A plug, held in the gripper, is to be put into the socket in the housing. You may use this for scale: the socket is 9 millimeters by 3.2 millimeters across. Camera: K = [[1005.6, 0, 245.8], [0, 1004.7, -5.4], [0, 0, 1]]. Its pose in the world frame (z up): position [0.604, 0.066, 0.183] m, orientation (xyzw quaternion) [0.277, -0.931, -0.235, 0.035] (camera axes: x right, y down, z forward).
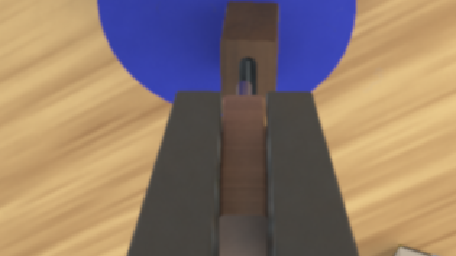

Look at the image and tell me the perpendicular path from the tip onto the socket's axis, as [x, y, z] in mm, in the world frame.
[-0.4, 0.5, 0.0]
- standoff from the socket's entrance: 8.2 mm

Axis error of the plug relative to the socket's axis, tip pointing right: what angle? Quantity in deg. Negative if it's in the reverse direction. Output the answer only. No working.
-3

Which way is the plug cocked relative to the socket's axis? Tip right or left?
left
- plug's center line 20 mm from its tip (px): (243, 168)
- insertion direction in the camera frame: [0.06, -0.46, 0.89]

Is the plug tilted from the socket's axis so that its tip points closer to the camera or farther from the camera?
farther

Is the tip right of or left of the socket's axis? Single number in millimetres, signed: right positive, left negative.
-0.2
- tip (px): (244, 101)
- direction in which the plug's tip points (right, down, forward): [0.00, -0.40, 0.92]
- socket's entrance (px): (247, 79)
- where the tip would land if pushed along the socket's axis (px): (247, 76)

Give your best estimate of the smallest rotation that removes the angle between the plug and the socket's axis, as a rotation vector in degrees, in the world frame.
[-5, 1, 0]

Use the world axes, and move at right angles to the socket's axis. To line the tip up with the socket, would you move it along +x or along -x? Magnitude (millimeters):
0.4 mm -x
